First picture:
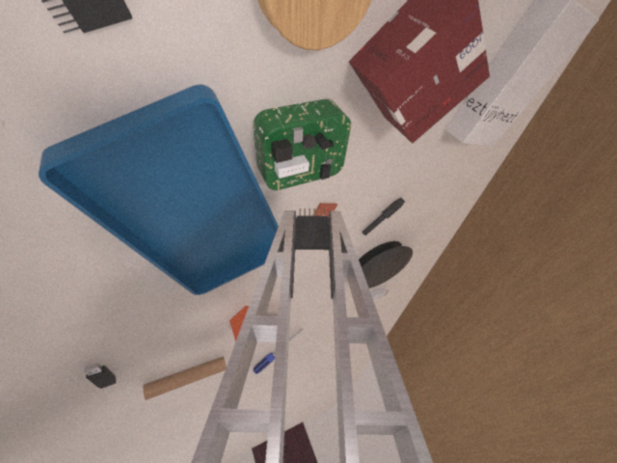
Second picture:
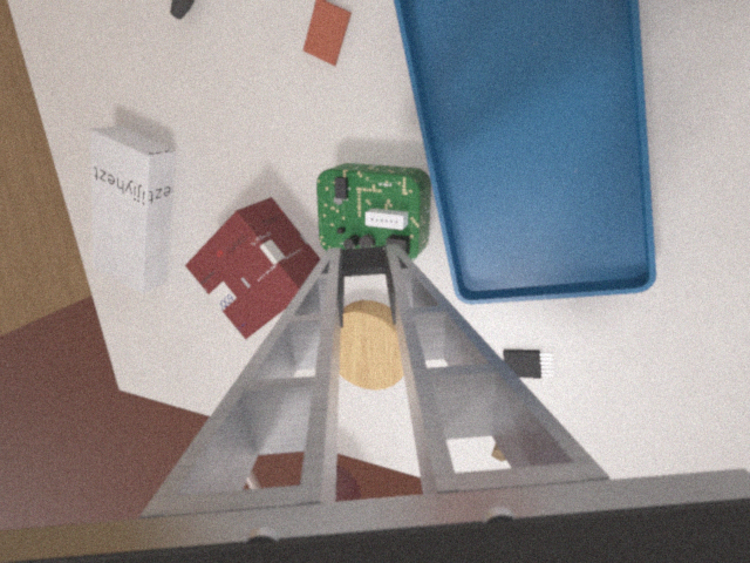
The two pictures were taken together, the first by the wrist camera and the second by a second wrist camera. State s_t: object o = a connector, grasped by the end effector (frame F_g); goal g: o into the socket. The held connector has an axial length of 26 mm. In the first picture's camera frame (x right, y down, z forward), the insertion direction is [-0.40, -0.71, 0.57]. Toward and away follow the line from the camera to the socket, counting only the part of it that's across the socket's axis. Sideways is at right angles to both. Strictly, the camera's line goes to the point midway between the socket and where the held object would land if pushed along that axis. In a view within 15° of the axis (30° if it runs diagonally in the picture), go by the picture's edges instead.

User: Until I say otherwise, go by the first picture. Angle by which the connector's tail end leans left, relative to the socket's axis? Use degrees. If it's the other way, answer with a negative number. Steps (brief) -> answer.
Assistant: Tip at (312, 208)
20 mm back along its center line: (312, 238)
If it were straight, that would be at (328, 236)
The difference has a component of 14.9 px left
At about 2.03 px/mm, that's 14.9 / 2.03 = 7.3 mm
Its tail end leans asin(7.3 / 20) = 21° that way, so its tip points right
Final answer: 21
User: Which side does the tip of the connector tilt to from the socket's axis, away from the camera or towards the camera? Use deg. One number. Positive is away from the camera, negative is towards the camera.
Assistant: 12
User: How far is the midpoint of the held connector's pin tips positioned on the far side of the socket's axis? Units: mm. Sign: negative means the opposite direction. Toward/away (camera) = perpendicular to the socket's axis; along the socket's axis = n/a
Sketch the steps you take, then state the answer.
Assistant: The first picture: tip at (312, 208), socket at (294, 170)
The second picture: tip at (362, 246), socket at (384, 220)
Let g be the gap along the axis, d the offset away from the first picture's camera, and s the offset to the right in the first picture
s ≈ -2.6 mm
In the first picture it looks 22.2 mm out along the axis: 0.71 g + 0.7 d + 0.01 s = 22.2
In the second picture it looks 3.3 mm across the axis (down is positive): -0.97 d - 0.26 s = 3.3
Solving: g = 34.0 mm, d = -2.7 mm
Final answer: -2.7
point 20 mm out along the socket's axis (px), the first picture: (307, 191)
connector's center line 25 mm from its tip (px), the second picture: (364, 270)
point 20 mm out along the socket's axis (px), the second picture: (368, 232)
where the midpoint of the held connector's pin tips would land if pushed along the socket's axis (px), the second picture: (390, 224)
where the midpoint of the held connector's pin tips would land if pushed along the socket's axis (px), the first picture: (288, 169)
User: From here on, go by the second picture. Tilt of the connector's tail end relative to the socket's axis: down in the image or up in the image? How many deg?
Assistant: down, 2°
